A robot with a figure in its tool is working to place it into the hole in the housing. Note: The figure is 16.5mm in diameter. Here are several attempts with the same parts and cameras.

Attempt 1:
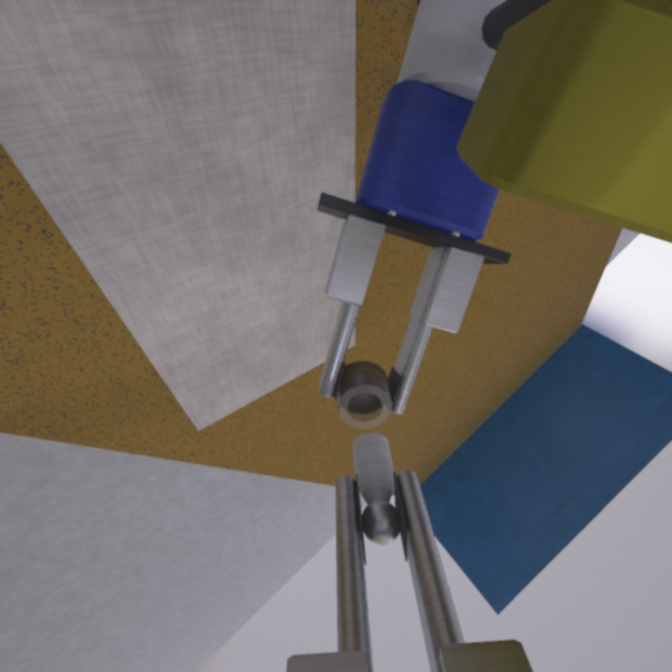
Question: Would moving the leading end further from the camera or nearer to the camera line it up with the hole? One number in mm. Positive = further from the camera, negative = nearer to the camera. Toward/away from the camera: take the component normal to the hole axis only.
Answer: 2
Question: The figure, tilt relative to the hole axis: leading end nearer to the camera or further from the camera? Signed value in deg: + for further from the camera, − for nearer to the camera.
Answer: -7
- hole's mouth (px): (364, 407)
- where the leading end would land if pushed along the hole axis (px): (364, 404)
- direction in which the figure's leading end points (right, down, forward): [-0.02, -0.54, 0.84]

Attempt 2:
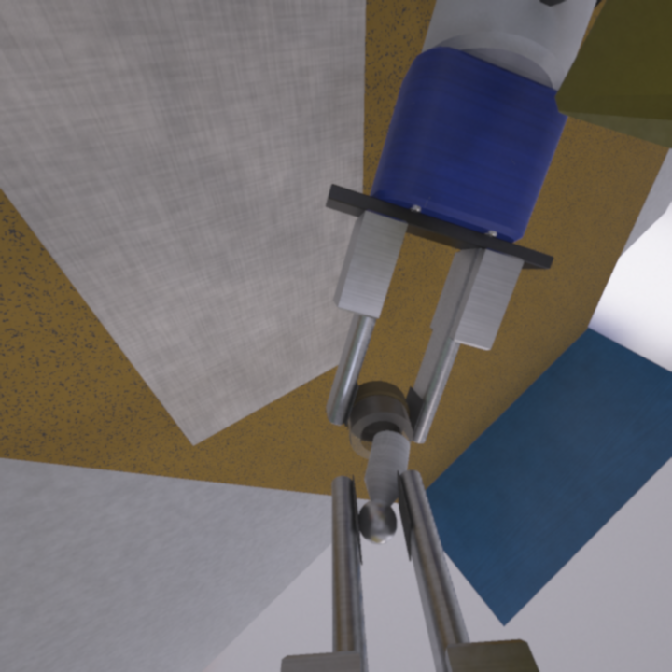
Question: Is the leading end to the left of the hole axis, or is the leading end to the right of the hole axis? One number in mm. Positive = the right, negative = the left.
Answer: 4
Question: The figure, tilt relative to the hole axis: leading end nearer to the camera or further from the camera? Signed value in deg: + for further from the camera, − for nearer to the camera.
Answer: -9
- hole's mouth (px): (381, 437)
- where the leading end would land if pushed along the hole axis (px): (390, 437)
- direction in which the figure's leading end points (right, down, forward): [0.28, -0.60, 0.75]

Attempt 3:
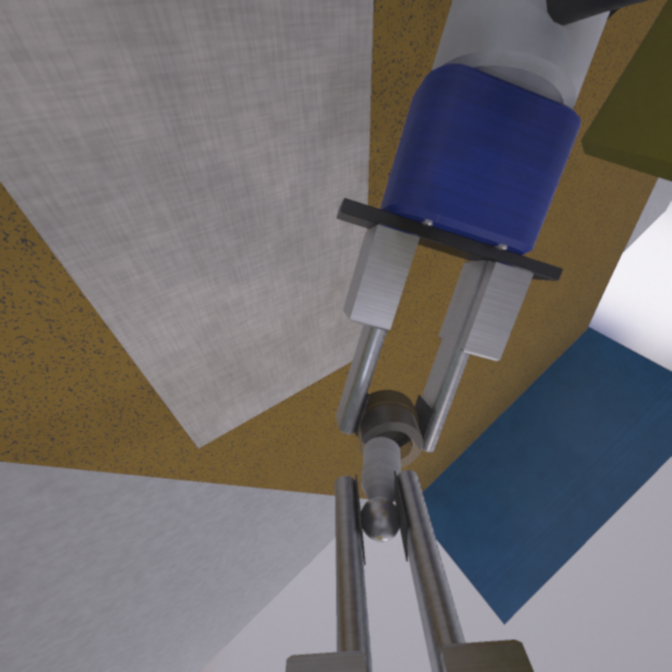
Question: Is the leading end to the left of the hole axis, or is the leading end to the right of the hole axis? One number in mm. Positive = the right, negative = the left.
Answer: -5
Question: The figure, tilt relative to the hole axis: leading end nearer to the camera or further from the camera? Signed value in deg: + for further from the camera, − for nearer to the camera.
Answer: 4
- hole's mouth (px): (391, 446)
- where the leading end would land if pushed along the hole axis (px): (381, 447)
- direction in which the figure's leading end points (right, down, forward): [0.15, -0.40, 0.91]

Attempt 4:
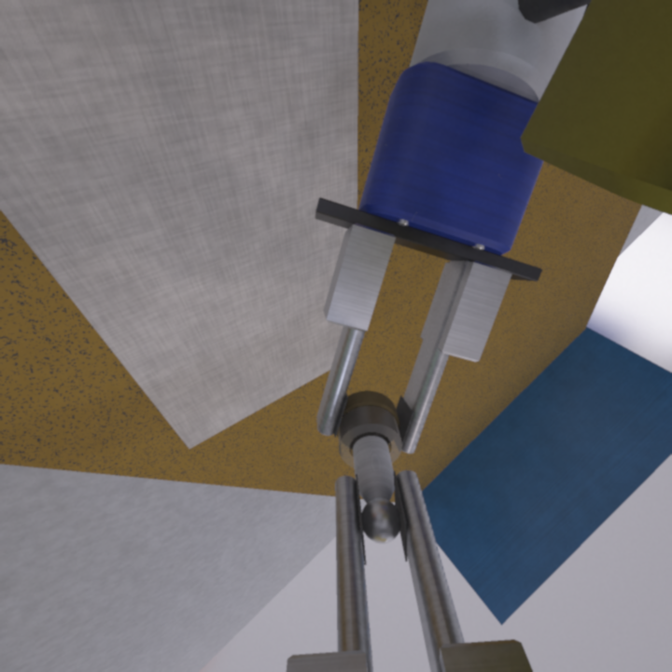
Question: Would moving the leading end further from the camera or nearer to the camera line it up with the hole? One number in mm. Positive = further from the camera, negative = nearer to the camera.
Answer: 0
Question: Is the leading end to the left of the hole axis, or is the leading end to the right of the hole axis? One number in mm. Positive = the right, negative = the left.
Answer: 0
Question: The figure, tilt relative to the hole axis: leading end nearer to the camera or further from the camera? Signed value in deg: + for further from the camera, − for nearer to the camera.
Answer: 0
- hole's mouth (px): (370, 448)
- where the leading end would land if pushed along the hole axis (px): (370, 448)
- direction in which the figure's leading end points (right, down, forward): [-0.01, -0.44, 0.90]

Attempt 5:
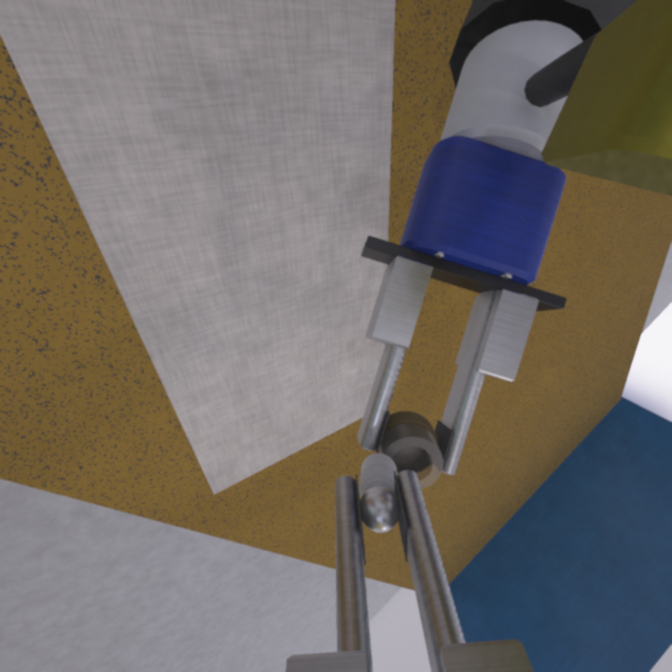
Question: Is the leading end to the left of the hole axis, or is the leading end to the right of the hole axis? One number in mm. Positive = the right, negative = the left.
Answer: -16
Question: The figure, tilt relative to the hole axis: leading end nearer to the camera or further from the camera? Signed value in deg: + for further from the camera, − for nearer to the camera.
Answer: 15
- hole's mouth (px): (411, 464)
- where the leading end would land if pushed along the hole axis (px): (378, 465)
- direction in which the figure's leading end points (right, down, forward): [0.13, 0.01, 0.99]

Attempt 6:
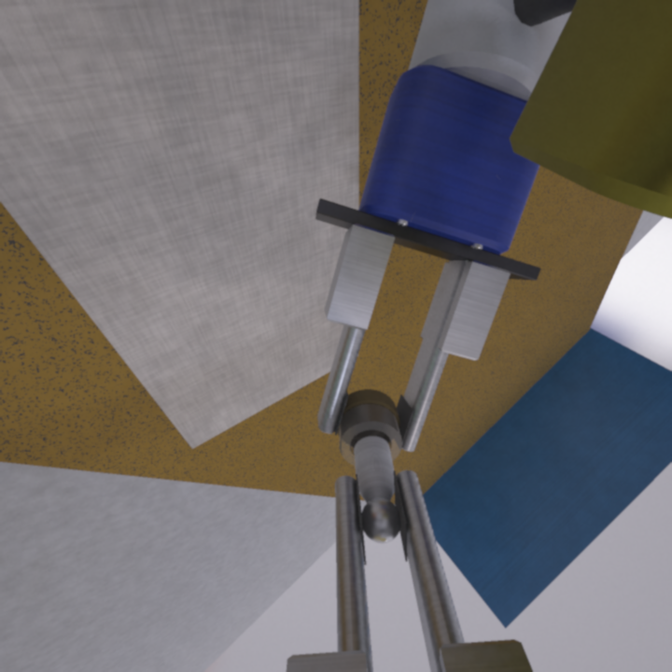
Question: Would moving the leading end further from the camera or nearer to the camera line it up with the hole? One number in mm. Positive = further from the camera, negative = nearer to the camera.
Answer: 0
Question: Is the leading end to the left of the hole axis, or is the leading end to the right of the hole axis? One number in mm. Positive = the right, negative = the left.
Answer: 0
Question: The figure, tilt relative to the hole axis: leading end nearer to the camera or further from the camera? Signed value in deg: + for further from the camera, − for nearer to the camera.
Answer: 1
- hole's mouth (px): (370, 446)
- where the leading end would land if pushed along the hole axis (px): (371, 446)
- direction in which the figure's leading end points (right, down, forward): [0.00, -0.43, 0.90]

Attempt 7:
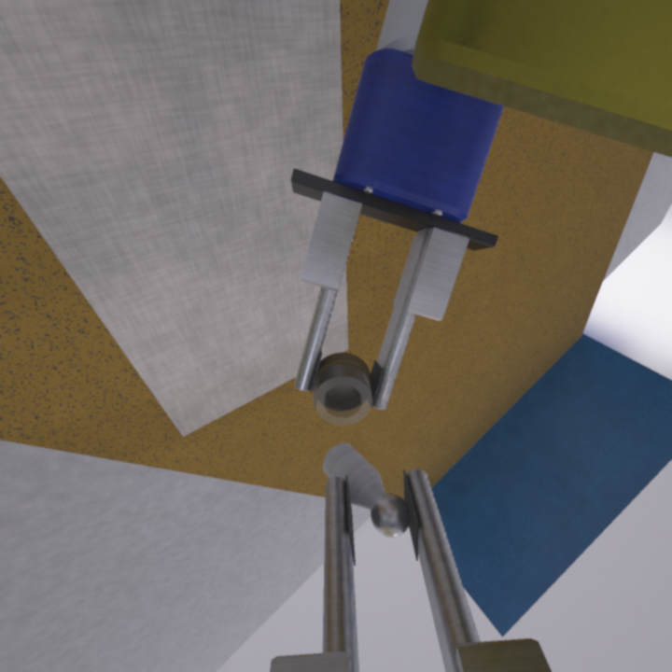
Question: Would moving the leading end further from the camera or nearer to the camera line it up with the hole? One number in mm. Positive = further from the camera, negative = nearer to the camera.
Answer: -15
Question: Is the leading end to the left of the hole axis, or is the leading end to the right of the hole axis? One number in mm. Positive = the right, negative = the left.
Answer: -3
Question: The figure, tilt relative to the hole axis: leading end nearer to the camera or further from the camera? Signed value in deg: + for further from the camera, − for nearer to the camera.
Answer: 1
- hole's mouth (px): (342, 401)
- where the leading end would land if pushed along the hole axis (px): (336, 425)
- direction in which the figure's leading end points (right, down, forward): [-0.55, -0.31, 0.77]

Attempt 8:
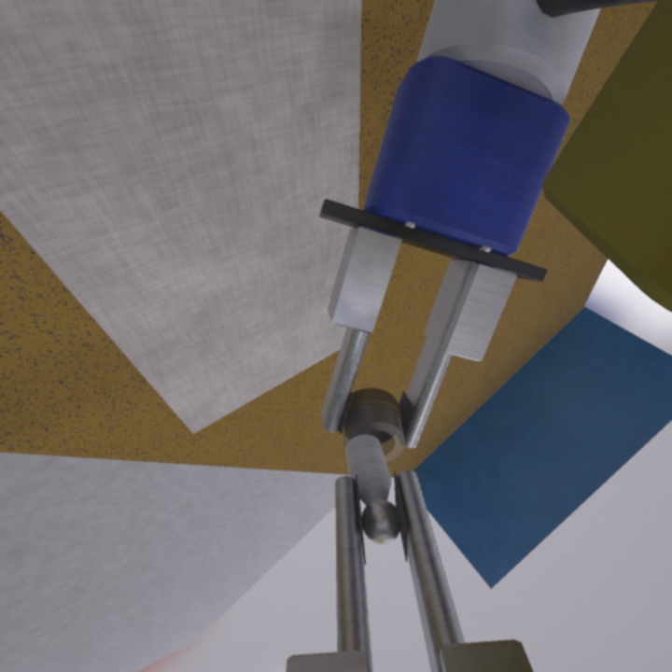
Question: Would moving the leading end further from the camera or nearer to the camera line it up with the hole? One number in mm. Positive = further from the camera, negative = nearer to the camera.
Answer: 5
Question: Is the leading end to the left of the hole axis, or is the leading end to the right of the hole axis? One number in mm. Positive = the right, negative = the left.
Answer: -6
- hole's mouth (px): (374, 444)
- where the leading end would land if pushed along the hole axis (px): (361, 439)
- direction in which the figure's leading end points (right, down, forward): [-0.13, -0.49, 0.86]
